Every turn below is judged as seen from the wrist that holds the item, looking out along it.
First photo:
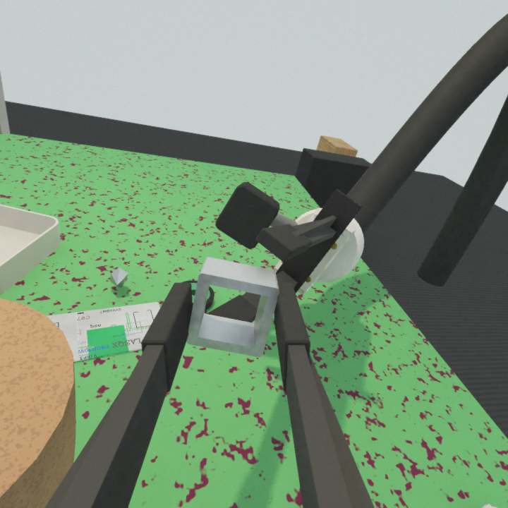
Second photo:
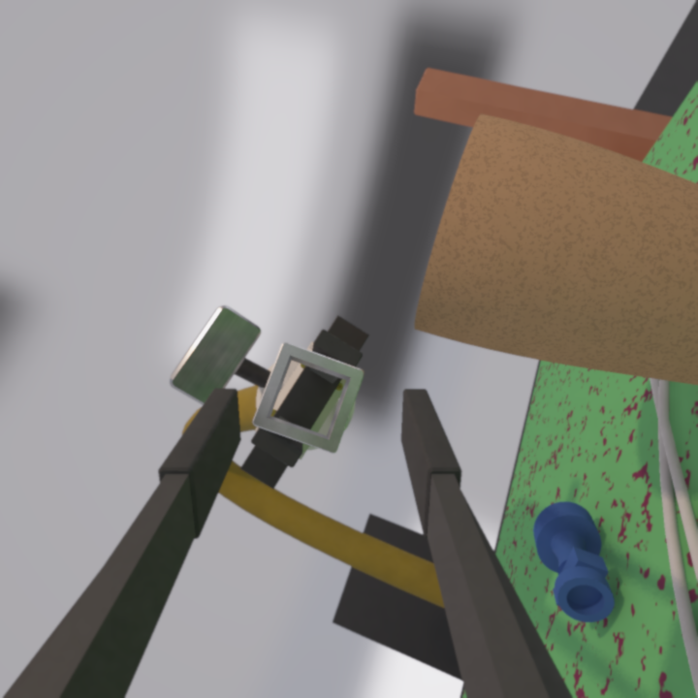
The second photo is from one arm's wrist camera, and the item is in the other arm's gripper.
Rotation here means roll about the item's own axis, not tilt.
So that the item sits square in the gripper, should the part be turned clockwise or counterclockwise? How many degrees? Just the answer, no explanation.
counterclockwise, 12 degrees

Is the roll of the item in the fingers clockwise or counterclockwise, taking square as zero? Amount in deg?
clockwise, 12 degrees

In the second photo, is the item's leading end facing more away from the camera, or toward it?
toward
